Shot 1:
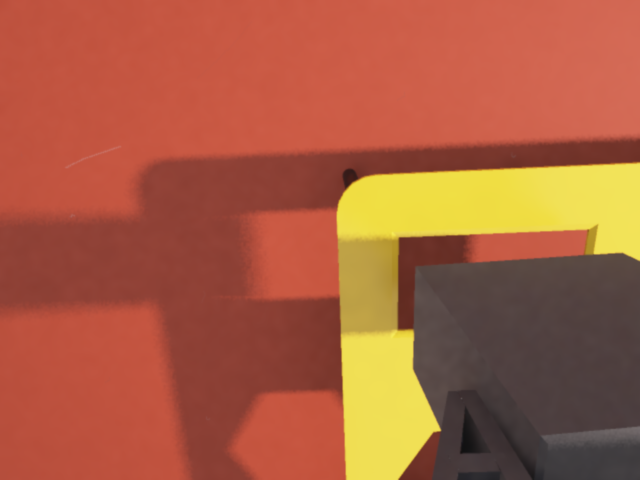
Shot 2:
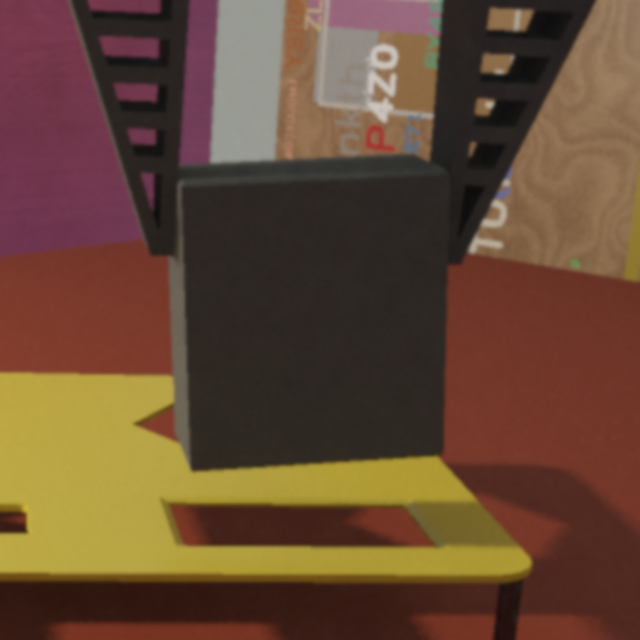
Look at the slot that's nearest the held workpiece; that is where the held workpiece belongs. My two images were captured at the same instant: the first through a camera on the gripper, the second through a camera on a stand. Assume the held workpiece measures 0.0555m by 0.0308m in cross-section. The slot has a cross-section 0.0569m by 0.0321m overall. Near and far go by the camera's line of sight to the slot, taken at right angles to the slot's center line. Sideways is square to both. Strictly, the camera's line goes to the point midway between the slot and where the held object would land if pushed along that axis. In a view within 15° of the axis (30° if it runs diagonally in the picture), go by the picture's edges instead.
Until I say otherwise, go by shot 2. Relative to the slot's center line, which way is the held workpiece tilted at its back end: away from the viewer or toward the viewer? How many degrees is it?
toward, 1°
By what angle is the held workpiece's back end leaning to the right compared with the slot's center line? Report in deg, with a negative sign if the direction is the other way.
-5
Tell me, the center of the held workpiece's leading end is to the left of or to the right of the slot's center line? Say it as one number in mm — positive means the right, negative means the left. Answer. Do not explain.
0.0
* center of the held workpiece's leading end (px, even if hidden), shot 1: (513, 310)
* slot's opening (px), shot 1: (490, 283)
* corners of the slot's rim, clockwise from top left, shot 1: (398, 238), (590, 230), (575, 325), (397, 332)
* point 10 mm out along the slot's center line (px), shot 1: (502, 297)
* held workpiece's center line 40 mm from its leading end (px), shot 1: (614, 409)
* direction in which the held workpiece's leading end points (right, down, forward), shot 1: [-0.08, -0.32, 0.94]
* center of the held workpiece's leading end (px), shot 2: (305, 445)
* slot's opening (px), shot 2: (299, 521)
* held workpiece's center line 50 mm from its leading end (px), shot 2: (303, 220)
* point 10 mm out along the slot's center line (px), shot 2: (302, 479)
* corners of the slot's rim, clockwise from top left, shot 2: (168, 498), (404, 501), (438, 545), (184, 543)
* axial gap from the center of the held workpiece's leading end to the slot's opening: 17.8 mm
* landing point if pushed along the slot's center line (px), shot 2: (299, 521)
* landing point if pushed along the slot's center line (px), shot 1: (490, 283)
